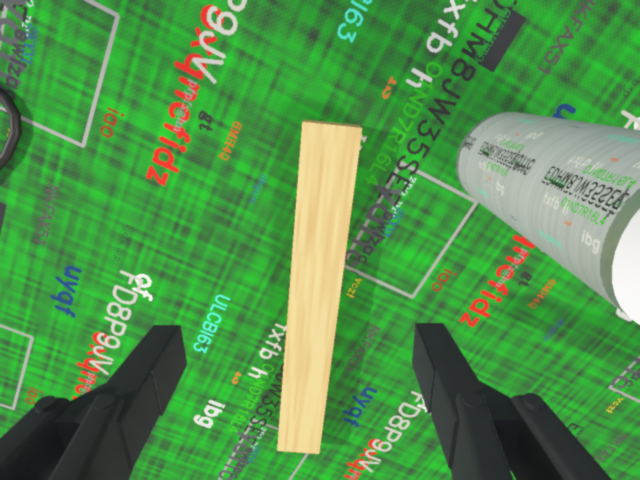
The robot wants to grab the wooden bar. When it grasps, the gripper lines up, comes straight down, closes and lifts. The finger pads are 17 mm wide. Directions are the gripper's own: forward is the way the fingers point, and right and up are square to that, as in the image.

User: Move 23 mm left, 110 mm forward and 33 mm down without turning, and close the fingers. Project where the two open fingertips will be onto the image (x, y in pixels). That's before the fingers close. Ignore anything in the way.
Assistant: [213, 282] and [338, 281]

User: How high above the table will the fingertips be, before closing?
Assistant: 5 mm

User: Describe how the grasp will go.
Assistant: A finger hits the wooden bar on the way in.

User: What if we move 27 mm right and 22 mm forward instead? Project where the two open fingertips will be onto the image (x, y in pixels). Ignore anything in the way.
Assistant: [268, 311] and [469, 309]

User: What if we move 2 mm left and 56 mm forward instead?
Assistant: [218, 273] and [385, 272]

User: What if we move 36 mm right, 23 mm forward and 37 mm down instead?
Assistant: [295, 381] and [479, 379]

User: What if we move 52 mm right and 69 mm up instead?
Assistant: [329, 145] and [613, 141]

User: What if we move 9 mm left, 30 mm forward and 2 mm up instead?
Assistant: [185, 297] and [376, 295]

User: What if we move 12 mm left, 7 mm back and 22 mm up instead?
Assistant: [129, 300] and [385, 297]

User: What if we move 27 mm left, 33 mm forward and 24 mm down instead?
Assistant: [156, 343] and [334, 342]

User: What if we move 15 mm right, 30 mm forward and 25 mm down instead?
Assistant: [247, 349] and [428, 347]
